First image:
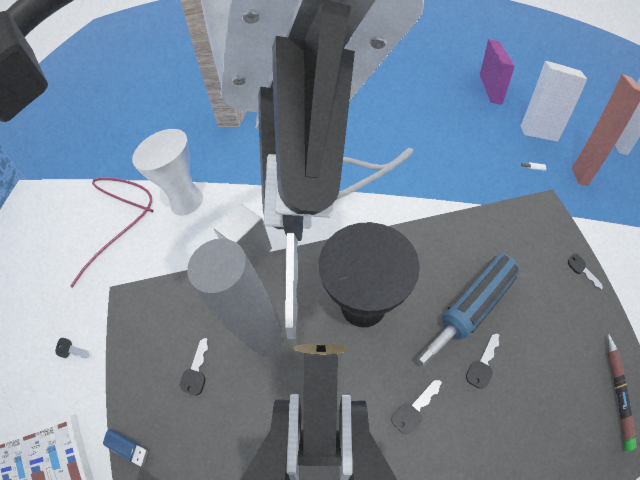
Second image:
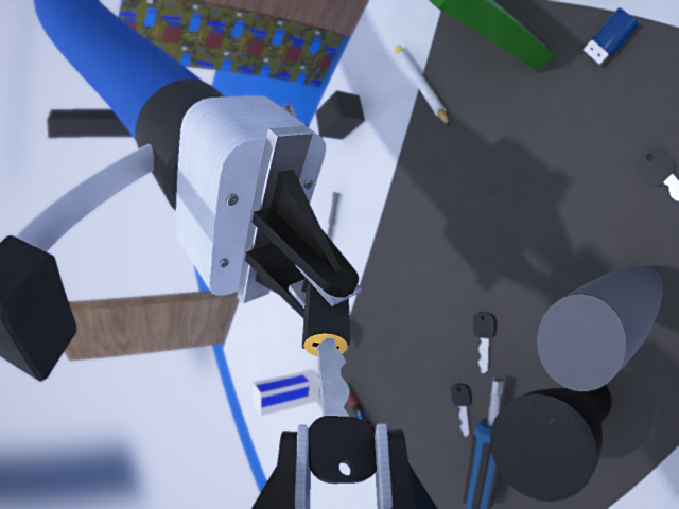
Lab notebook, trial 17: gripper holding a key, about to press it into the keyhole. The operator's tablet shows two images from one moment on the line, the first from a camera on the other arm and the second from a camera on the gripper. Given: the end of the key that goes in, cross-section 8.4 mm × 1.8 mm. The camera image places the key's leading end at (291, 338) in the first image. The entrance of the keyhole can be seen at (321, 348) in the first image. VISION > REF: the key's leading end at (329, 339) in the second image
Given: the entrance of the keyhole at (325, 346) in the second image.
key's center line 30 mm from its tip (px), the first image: (293, 225)
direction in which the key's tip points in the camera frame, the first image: [0.00, 0.97, -0.23]
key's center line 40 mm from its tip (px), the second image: (344, 464)
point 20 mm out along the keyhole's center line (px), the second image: (324, 400)
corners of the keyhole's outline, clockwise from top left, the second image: (313, 342), (339, 346), (337, 350), (311, 345)
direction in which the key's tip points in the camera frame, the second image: [-0.11, -0.66, 0.74]
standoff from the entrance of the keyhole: 2.6 mm
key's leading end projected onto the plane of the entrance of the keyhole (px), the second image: (329, 333)
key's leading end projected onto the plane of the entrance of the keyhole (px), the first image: (291, 348)

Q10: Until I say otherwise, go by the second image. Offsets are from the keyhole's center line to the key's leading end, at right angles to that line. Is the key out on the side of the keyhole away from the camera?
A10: No

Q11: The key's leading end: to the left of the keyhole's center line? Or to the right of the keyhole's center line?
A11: right

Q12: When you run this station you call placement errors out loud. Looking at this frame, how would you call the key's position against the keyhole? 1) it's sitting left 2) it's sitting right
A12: 2

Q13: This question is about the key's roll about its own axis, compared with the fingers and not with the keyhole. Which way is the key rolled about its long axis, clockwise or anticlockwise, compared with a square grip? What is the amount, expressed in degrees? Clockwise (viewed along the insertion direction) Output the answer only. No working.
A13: clockwise, 22 degrees

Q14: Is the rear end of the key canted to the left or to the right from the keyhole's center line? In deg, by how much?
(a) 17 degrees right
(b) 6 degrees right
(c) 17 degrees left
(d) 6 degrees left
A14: b

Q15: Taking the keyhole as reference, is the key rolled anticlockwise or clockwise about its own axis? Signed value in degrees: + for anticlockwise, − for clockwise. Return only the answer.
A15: -4

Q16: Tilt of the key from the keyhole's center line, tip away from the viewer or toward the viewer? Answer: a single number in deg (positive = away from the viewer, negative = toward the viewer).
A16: -1
